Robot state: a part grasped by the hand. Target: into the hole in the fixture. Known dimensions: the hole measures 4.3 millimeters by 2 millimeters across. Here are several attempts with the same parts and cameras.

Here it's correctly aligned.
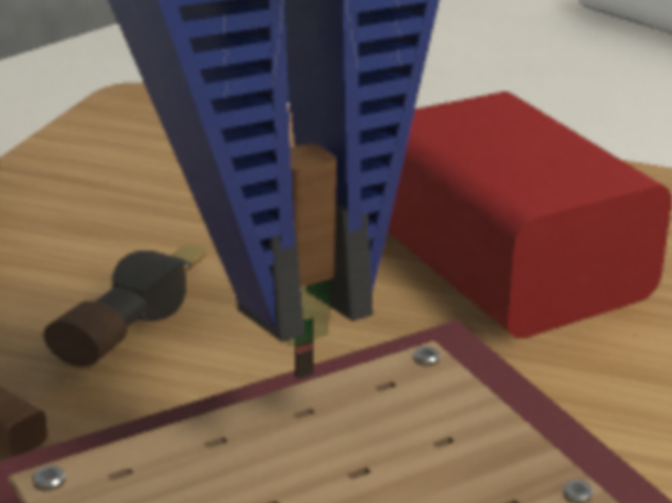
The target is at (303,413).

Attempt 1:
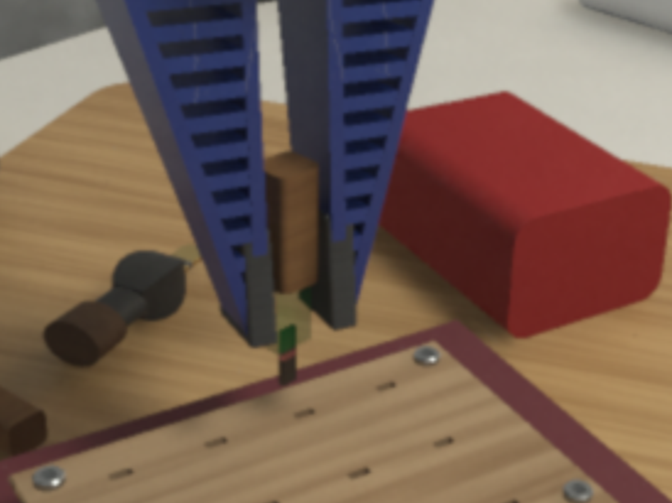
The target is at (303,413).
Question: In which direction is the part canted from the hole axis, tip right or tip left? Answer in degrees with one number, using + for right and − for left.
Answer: 0
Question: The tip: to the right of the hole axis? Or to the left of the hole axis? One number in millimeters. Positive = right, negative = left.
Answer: -3.1
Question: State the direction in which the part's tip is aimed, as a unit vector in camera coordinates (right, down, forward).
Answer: [-0.07, 0.89, 0.45]

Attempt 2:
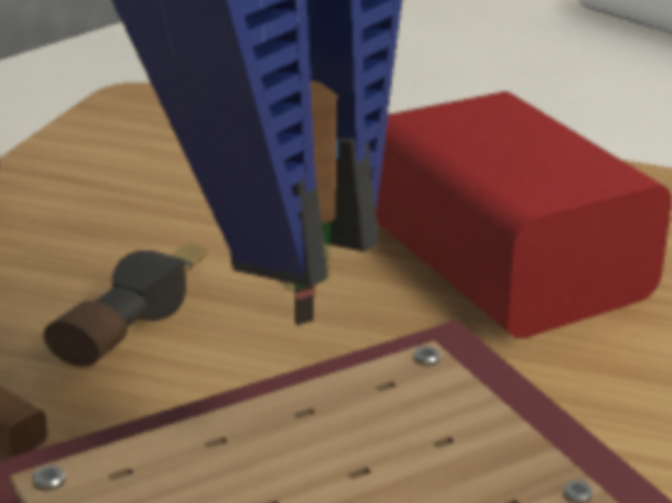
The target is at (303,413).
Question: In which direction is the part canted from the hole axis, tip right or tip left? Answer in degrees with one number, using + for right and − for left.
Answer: 0
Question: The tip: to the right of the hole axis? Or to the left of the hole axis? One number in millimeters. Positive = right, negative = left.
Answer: 0.0
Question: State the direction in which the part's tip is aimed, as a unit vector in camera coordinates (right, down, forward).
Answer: [-0.07, 0.89, 0.45]

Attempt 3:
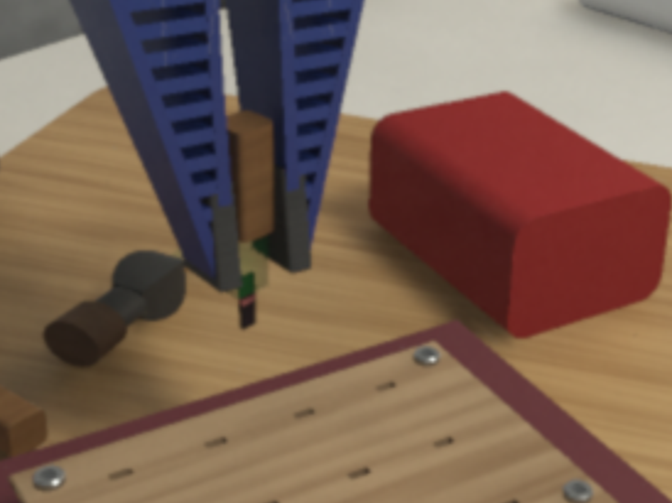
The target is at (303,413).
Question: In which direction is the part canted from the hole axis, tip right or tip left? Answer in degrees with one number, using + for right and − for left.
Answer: 0
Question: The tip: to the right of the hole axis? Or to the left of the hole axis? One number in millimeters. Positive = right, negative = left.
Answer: -11.0
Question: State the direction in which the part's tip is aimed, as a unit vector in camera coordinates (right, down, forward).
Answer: [-0.07, 0.89, 0.45]

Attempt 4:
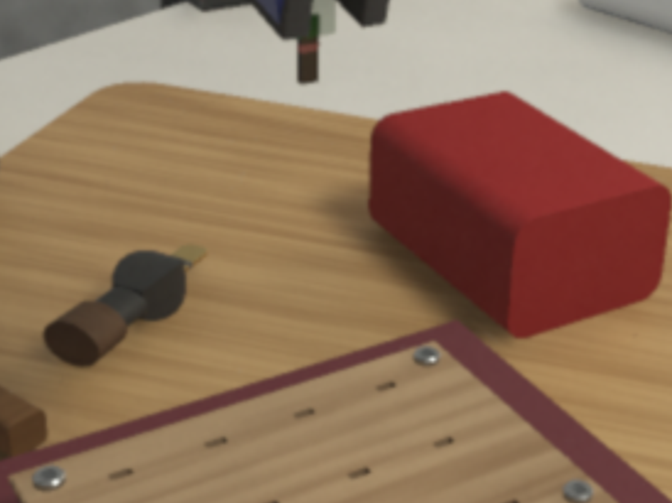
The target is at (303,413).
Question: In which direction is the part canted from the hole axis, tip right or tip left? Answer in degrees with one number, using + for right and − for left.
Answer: 0
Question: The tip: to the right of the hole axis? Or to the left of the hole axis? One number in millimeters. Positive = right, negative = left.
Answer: 0.6
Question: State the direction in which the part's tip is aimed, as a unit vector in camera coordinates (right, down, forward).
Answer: [-0.07, 0.89, 0.45]

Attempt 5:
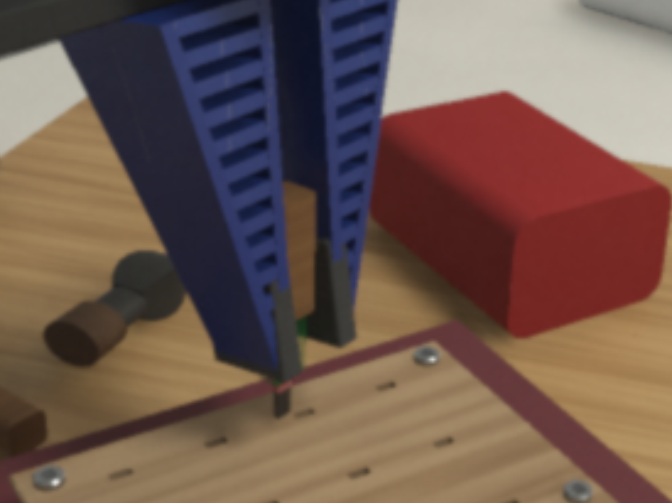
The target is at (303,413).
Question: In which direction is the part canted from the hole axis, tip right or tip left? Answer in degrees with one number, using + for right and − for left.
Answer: -1
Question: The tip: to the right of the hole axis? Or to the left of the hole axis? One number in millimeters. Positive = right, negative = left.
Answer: -4.2
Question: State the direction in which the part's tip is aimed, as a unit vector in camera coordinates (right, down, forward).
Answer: [-0.08, 0.91, 0.40]
